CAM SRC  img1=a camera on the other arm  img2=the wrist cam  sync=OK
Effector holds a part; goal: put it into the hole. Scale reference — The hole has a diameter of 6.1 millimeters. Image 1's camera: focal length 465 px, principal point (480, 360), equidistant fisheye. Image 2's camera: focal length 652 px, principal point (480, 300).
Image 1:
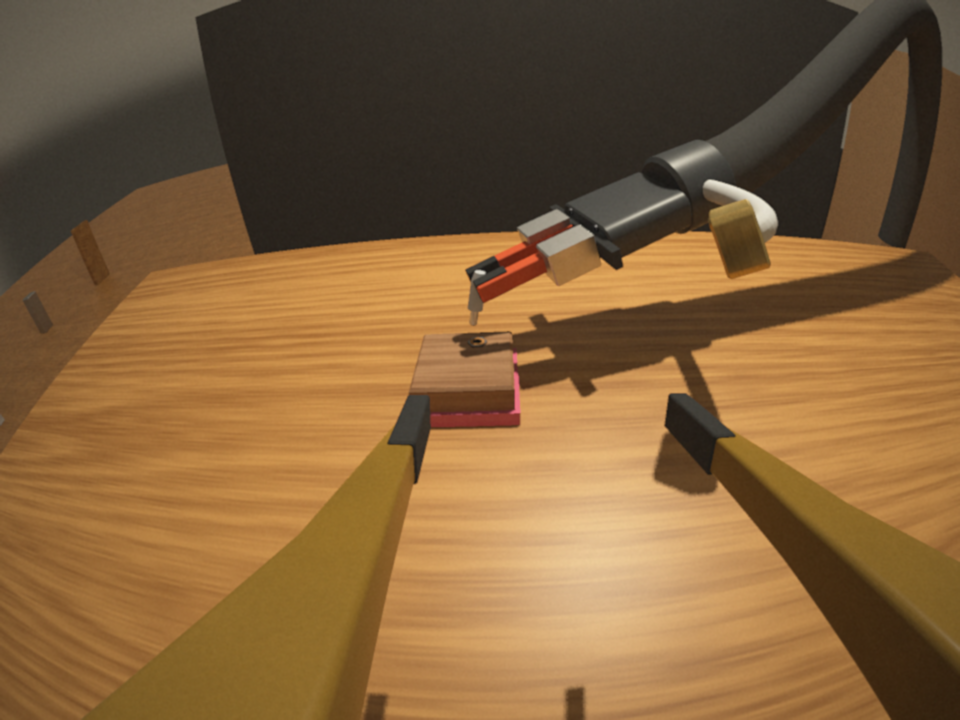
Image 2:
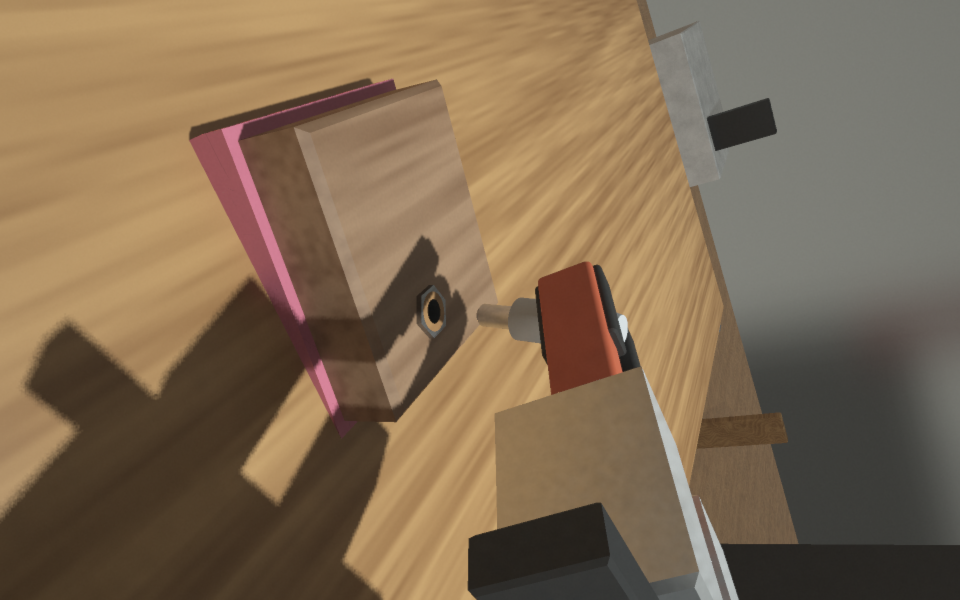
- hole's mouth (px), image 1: (477, 341)
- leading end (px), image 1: (472, 324)
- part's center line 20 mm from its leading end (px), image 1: (476, 296)
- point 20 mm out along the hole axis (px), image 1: (475, 314)
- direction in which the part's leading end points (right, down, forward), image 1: [-0.13, 0.87, 0.48]
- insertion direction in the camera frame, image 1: [0.06, 0.84, 0.53]
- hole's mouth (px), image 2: (433, 311)
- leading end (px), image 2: (481, 314)
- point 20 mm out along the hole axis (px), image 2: (507, 306)
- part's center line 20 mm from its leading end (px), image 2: (553, 322)
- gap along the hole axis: 11.3 mm
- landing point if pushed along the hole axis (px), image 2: (440, 317)
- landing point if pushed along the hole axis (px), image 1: (474, 339)

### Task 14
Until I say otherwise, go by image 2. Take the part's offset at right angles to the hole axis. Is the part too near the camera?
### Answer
No

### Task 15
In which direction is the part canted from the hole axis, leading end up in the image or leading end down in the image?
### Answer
up

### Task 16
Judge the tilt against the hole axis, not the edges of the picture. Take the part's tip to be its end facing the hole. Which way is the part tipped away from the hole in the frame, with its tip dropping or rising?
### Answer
rising

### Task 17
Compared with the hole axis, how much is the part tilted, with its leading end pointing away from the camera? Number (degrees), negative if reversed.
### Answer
8

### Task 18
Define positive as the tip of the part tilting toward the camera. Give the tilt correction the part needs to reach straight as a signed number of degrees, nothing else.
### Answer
8

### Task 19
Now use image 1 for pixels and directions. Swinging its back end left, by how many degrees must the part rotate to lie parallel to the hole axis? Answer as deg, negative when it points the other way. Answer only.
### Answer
11

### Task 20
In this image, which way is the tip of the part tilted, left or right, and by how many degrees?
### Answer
Left, 11 degrees

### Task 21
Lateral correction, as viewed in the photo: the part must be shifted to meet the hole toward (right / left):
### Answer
Right

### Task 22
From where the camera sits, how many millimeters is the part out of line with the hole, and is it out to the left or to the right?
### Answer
2.0 mm, to the left
